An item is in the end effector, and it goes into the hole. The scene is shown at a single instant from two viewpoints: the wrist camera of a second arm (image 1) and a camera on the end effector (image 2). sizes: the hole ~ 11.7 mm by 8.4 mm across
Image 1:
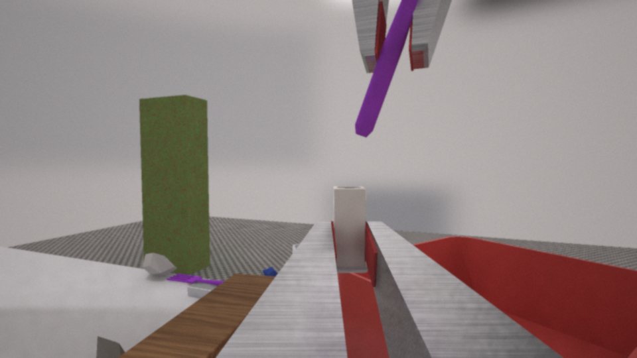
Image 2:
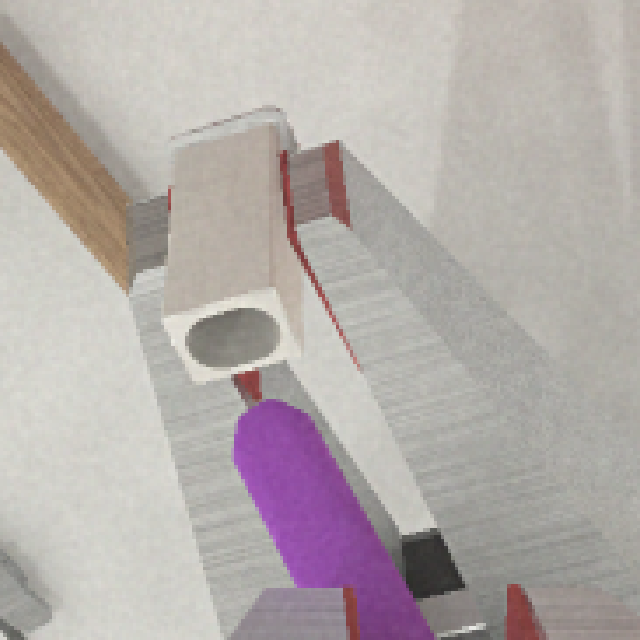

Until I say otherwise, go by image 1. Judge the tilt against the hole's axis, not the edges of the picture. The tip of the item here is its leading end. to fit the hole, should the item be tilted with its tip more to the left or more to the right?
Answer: right
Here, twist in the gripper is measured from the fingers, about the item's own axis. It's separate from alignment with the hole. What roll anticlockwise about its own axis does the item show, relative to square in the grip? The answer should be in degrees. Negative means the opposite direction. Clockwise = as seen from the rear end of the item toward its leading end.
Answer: 25
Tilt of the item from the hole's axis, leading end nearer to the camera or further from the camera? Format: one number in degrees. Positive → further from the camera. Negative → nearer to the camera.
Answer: 6
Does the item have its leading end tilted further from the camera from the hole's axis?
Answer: Yes
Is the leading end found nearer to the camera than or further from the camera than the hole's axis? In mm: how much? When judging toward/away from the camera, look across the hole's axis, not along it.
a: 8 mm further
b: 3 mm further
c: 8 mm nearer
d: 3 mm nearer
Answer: a
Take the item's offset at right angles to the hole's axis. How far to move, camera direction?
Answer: 8 mm toward the camera.
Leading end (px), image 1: (361, 135)
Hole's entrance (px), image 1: (348, 187)
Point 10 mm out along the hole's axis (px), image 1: (349, 165)
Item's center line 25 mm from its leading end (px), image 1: (379, 85)
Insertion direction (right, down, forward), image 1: [0.00, 1.00, 0.07]
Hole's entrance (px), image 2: (233, 338)
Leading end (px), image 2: (260, 416)
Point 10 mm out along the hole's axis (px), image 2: (232, 393)
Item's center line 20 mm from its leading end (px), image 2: (330, 548)
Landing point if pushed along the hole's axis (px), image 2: (261, 276)
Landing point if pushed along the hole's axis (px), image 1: (360, 185)
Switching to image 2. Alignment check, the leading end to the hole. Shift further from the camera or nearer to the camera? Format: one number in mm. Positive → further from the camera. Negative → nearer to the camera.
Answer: 9
